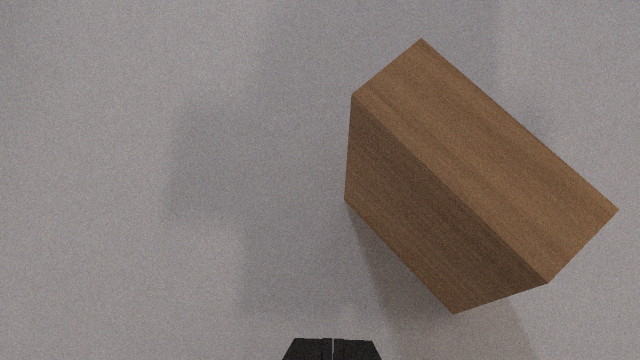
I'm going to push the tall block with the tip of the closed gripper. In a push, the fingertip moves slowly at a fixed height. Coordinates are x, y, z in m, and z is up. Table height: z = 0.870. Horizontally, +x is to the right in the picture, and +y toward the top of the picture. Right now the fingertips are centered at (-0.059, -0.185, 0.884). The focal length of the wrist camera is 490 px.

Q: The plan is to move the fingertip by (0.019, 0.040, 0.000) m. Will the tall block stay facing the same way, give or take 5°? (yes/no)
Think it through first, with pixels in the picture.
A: The push goes from (332, 355) to (403, 196).
In the picture, it goes mostly up.
The center of mass is at (440, 203). Projected to the push's height, it's at (426, 222).
The push's line passes left of the center of mass.
Pushing up, left of the center of mass, turns it clockwise.
Answer: no
